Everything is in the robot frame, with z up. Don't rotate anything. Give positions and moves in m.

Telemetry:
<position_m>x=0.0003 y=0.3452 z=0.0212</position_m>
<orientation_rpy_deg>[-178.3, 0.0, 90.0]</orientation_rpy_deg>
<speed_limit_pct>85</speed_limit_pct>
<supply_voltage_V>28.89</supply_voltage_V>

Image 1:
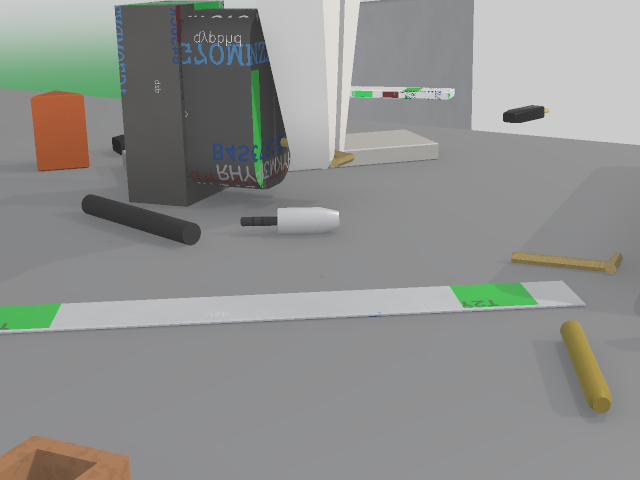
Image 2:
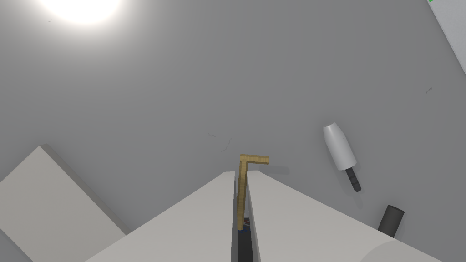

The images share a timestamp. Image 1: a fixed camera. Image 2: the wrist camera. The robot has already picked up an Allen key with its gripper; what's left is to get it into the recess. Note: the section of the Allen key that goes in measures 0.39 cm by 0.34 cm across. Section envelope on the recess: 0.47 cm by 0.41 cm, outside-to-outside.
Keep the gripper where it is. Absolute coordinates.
x=0.0003 y=0.3452 z=0.0212
